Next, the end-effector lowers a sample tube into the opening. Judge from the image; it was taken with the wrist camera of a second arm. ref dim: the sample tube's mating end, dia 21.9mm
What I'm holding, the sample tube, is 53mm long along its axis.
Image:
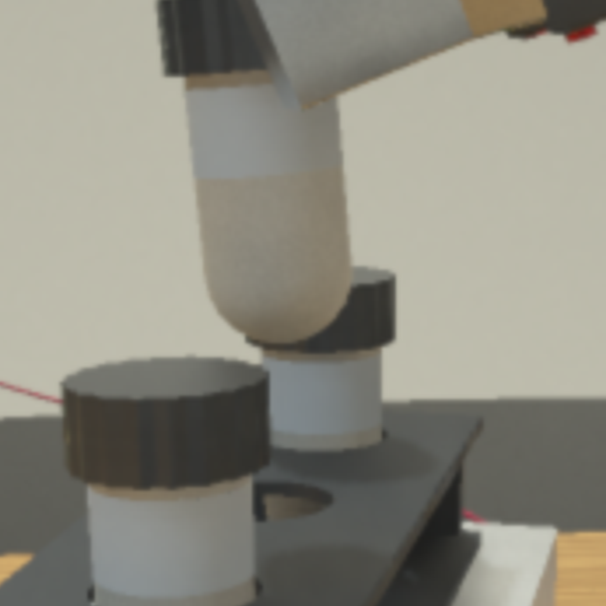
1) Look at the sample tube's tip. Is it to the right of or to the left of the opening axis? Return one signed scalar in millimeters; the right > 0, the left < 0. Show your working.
Bottom at (284, 340), opening at (259, 500)
Gap along the axis ≈ 27.8 mm
Pushed straight in, it lands at (289, 517)
Its miss has a component of 28.8 px to the right
Scale that way ≈ 6.38 px/mm
Offset = 28.8 / 6.38 = 4.5 mm
Final answer: +4.5
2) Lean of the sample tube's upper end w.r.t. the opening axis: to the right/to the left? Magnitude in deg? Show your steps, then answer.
Bottom at (284, 340)
30 mm back along its center line: (265, 143)
If it were straight, that would be at (279, 142)
The difference has a component of 13.8 px to the left
At about 6.89 px/mm, that's 13.8 / 6.89 = 2.0 mm
Its upper end leans asin(2.0 / 30) = 4° that way, so its bottom points to the right
Final answer: Left, 4°
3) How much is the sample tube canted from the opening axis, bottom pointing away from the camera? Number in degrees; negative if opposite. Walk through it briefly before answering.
If it were straight, the sample tube would be seen about 80° from end-on
It's seen about 80° from end-on
Its upper end leans 80 - 80 = 0°
Final answer: 0
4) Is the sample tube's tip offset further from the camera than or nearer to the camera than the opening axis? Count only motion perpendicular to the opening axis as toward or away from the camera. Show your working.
Bottom at (284, 340), opening at (259, 500)
Gap along the axis ≈ 27.8 mm
Pushed straight in, it lands at (289, 517)
Its miss has a component of 17.7 px nearer to the camera
Scale that way ≈ 1.74 px/mm
Offset = 17.7 / 1.74 = 10.2 mm
Final answer: Nearer
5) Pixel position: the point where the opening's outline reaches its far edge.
(259, 481)
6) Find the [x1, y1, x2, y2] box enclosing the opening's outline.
[185, 481, 334, 521]
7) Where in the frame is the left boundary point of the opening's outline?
(185, 502)
